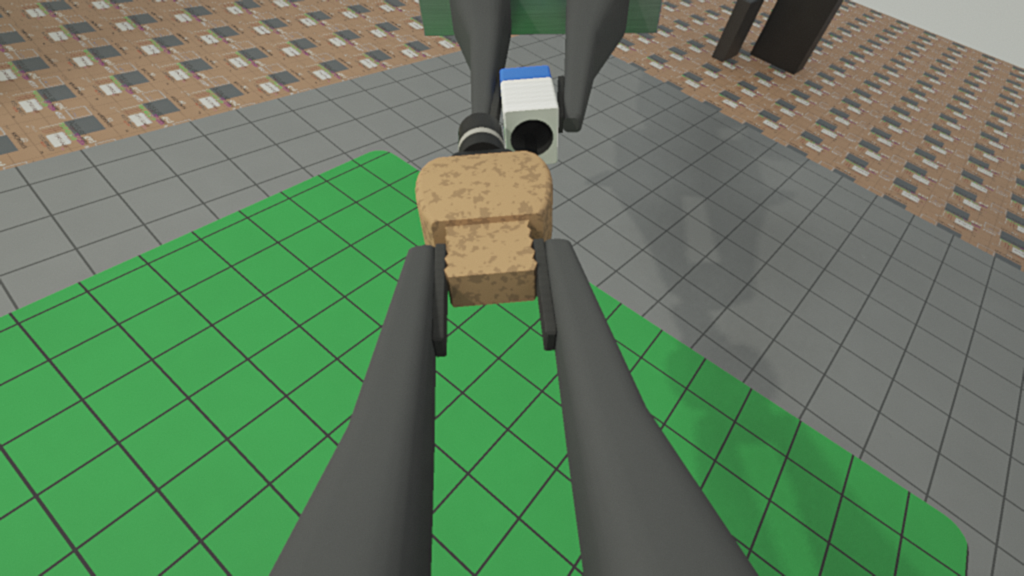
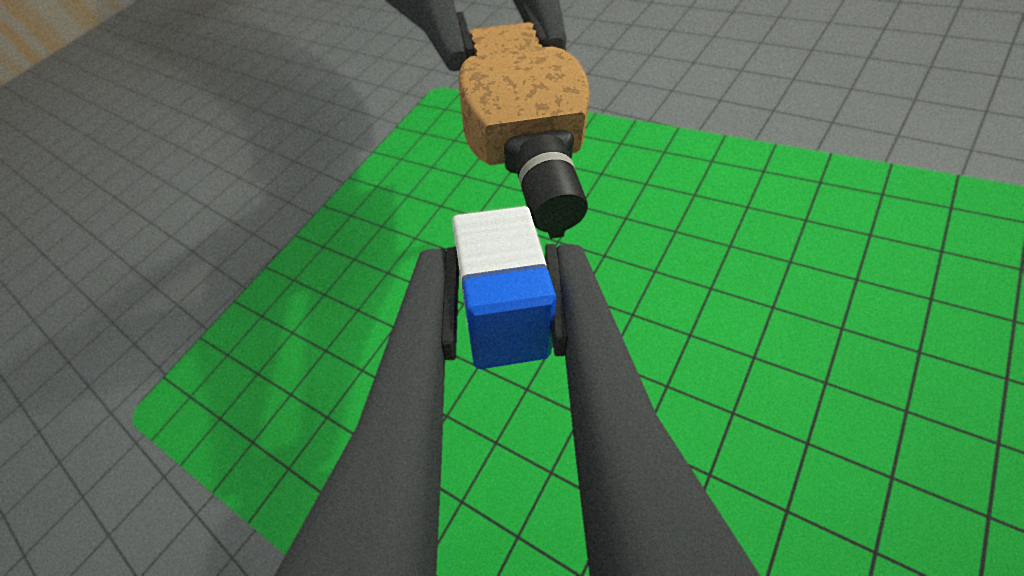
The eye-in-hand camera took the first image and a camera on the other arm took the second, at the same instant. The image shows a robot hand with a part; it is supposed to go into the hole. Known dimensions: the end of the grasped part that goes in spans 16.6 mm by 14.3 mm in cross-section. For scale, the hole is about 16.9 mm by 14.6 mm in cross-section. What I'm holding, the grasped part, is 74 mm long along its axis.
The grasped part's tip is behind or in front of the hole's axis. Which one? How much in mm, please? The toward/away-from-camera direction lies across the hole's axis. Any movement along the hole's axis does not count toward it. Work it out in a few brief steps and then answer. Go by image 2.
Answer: Image 2: tip at [560, 214], hole at [492, 244]
Image 1: tip at [480, 132], hole at [531, 138]
Let g be the gap along the axis, d the offset away from image 2's camera, and s the offset to the right in image 2
s ≈ 17.7 mm
In image 2 it looks 3.5 mm out along the axis: 0.71 g - 0.7 d + 0.07 s = 3.5
In image 1 it looks -4.7 mm out along the axis: 0.57 g + 0.78 d - 0.27 s = -4.7
Solving: g = 1.9 mm, d = -1.3 mm
Final answer: In front, 1.3 mm

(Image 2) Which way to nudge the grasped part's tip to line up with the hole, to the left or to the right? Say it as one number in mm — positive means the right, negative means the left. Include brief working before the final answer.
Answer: Tip at [560, 214], hole at [492, 244]
Gap along the axis ≈ 1.9 mm
Pushed straight in, it lands at [562, 219]
Its miss has a component of 73.7 px to the right
Scale that way ≈ 4.18 px/mm
Offset = 73.7 / 4.18 = 17.6 mm
Final answer: -17.6

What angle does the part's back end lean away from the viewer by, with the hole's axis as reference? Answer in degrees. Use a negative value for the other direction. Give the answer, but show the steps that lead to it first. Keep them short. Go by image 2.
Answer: Tip at [560, 214]
50 mm back along its center line: [516, 87]
If it were straight, that would be at [520, 105]
The difference has a component of 19.3 px toward the viewer
At about 3.07 px/mm, that's 19.3 / 3.07 = 6.3 mm
Its back end leans asin(6.3 / 50) = 7° that way, so its tip points away from the viewer
Final answer: -7
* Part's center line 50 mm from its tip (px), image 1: [487, 223]
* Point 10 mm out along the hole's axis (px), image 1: [534, 156]
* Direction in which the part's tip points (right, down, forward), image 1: [-0.08, -0.68, 0.73]
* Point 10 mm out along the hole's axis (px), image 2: [486, 217]
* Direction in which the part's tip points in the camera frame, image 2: [0.20, 0.82, -0.53]
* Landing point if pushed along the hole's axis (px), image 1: [480, 129]
